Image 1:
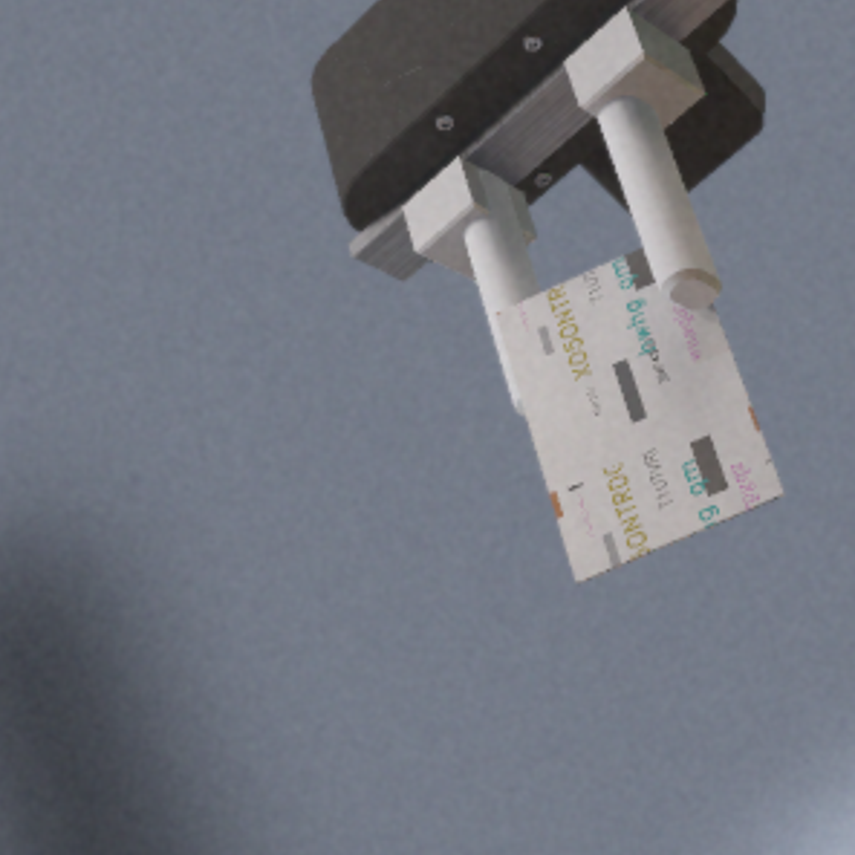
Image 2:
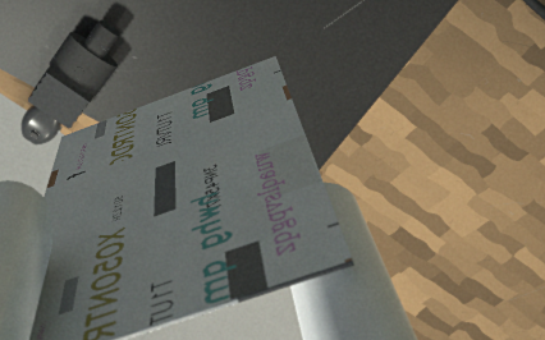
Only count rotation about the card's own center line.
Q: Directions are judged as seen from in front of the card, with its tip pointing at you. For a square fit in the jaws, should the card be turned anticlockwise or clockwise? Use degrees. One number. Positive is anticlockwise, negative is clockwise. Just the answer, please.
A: 22

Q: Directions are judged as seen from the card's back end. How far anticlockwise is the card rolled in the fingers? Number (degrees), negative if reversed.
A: 22

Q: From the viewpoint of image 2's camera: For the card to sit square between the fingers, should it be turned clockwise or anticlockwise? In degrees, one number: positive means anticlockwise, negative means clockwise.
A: -22
